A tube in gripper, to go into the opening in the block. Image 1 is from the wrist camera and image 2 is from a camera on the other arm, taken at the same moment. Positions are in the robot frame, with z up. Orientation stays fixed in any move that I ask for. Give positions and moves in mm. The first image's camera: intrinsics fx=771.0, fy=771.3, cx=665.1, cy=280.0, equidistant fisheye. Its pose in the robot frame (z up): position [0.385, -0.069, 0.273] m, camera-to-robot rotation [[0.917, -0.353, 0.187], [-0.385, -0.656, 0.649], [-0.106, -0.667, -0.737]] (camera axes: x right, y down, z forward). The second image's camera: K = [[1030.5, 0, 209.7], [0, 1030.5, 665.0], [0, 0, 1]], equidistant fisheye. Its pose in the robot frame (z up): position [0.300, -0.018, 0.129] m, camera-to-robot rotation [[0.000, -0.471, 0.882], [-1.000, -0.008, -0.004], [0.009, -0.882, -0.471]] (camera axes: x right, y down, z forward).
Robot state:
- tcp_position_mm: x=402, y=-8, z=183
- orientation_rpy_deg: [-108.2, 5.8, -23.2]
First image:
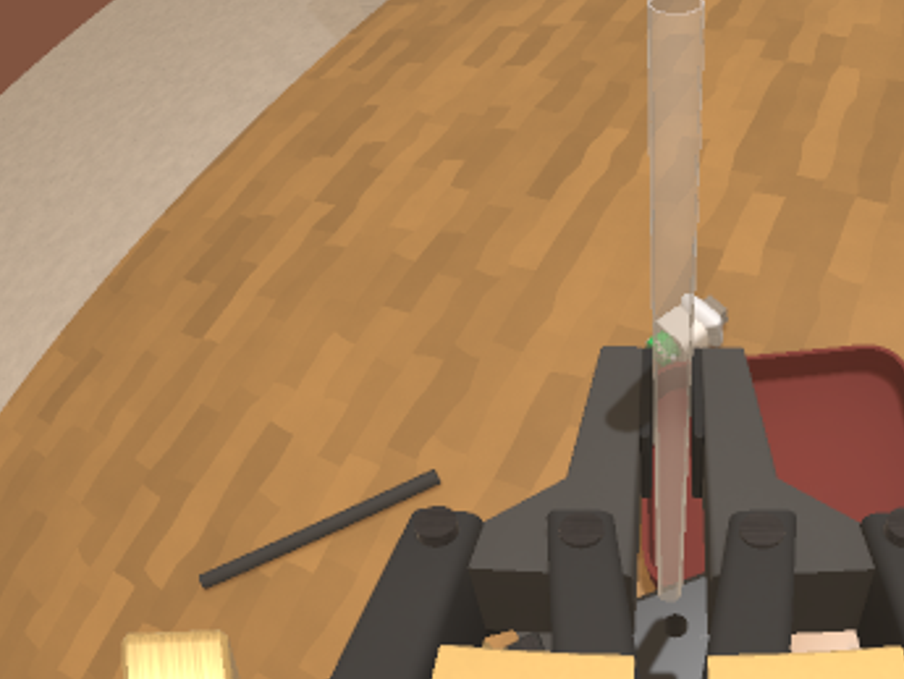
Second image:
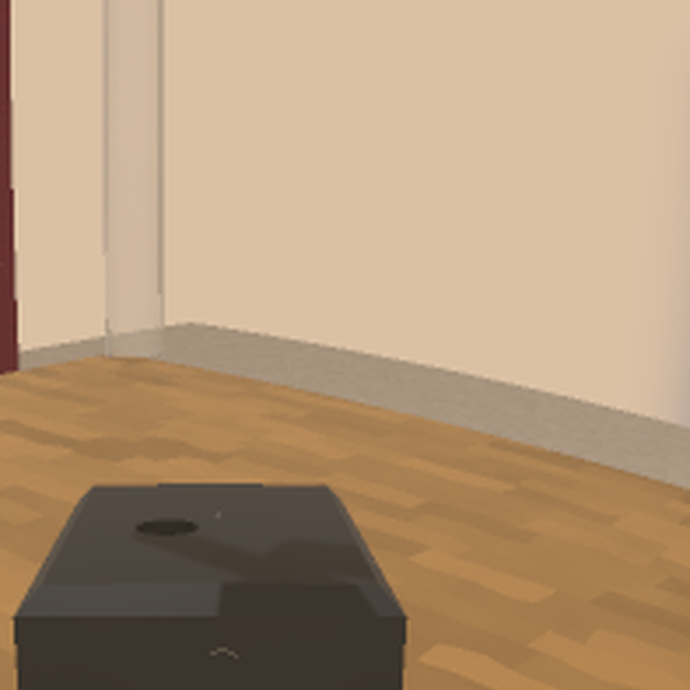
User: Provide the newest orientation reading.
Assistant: [-108.2, 5.8, -23.2]

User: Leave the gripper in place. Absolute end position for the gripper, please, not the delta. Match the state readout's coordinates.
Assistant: x=402, y=-8, z=183
